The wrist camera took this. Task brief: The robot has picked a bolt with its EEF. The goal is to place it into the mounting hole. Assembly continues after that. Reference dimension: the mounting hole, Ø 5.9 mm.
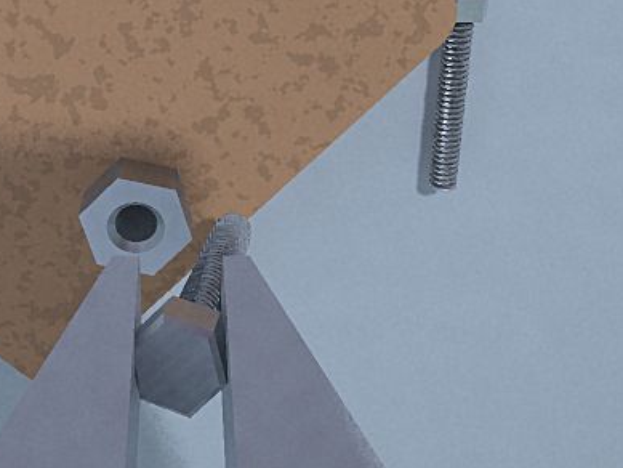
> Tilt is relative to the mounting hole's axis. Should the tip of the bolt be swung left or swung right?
It should be swung left.

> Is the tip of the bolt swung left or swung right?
It's swung right.

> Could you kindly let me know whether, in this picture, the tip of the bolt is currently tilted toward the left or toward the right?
The tip is tilted toward the right.

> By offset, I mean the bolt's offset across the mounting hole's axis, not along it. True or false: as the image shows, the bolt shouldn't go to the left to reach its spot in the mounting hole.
False

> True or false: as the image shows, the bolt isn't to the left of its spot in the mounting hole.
True

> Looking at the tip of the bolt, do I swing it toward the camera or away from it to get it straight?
Toward

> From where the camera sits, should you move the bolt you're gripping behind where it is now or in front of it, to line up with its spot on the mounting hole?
Behind

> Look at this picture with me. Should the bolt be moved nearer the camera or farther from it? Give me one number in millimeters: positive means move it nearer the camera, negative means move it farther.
-2 mm

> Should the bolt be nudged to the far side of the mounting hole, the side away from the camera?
Yes
